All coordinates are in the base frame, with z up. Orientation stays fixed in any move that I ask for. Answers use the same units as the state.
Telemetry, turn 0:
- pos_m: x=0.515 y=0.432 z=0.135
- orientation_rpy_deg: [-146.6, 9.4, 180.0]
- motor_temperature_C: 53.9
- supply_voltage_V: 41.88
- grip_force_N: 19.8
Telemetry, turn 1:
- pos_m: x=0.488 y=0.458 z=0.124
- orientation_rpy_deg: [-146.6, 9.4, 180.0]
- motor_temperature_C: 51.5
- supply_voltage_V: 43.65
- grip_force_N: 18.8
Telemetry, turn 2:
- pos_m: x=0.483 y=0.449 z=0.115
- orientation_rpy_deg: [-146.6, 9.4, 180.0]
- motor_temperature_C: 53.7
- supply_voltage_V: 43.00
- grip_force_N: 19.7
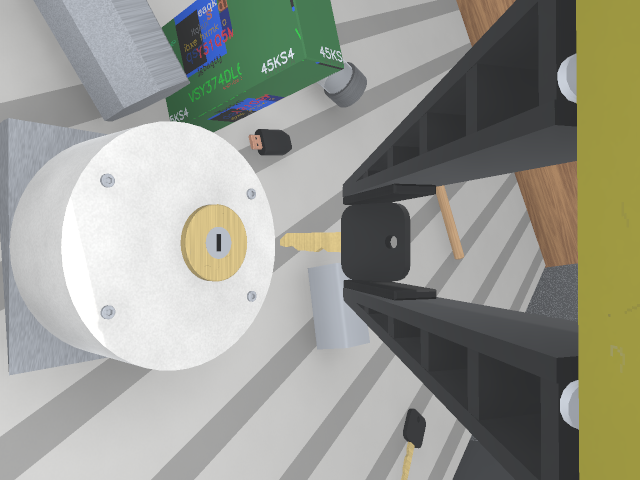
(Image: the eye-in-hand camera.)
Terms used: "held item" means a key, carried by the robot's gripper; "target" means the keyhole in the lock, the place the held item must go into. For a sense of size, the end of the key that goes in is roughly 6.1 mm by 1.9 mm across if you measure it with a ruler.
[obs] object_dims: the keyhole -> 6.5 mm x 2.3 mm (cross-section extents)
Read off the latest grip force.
19.7 N
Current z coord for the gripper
0.115 m
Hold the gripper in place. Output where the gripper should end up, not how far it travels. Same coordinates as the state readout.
x=0.483 y=0.449 z=0.115
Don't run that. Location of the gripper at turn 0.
x=0.515 y=0.432 z=0.135
